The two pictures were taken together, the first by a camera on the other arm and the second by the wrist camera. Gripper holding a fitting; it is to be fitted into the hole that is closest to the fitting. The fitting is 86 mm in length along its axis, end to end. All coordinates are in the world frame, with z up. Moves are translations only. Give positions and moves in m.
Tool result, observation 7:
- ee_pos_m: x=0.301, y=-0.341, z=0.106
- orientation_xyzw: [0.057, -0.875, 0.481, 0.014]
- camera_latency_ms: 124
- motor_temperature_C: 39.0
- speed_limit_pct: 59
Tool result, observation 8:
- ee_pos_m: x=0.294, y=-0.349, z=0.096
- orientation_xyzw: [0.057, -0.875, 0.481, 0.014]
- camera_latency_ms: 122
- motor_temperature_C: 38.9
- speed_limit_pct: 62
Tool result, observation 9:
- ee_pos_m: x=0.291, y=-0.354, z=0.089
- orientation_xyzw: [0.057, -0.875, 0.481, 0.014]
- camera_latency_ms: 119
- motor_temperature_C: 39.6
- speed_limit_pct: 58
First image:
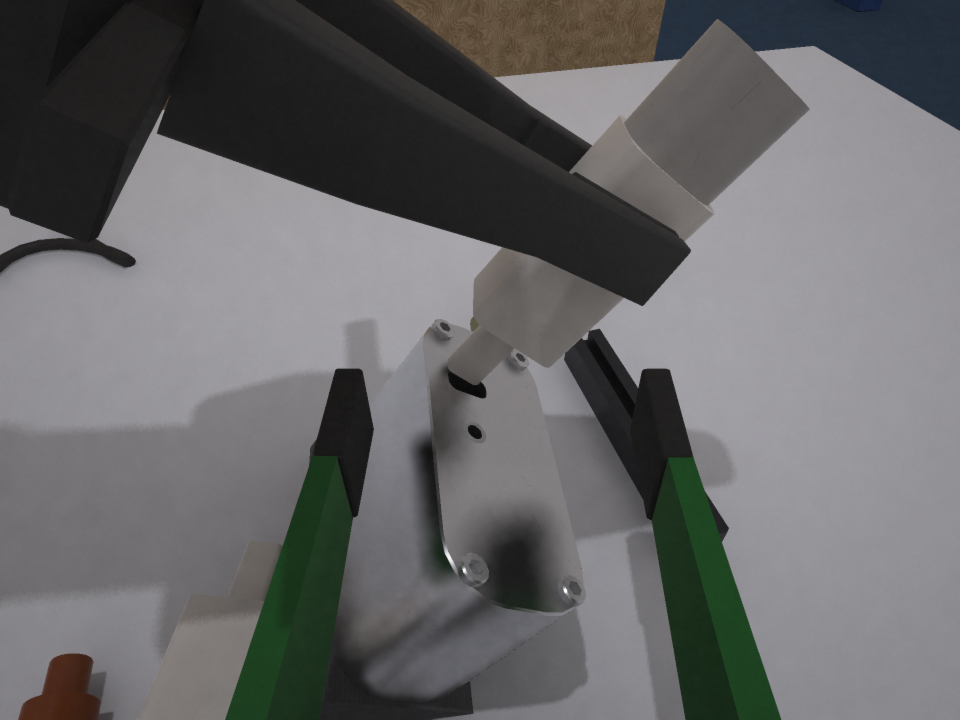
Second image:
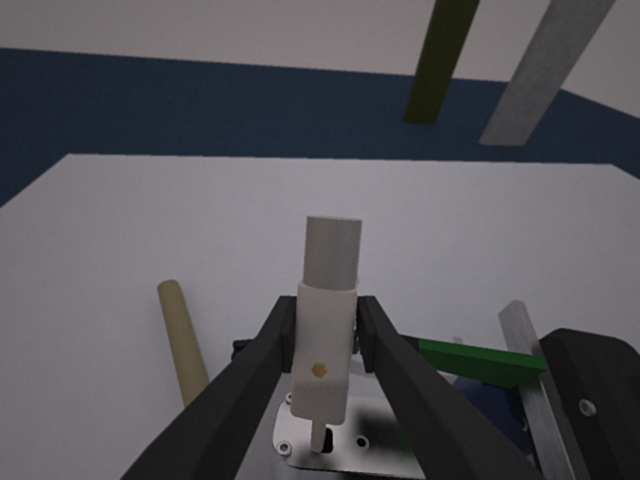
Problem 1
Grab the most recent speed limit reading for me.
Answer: 58%
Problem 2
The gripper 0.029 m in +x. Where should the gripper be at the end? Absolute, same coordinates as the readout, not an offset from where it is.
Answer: x=0.320, y=-0.354, z=0.089
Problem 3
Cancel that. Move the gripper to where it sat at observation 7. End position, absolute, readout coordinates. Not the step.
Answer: x=0.301, y=-0.341, z=0.106
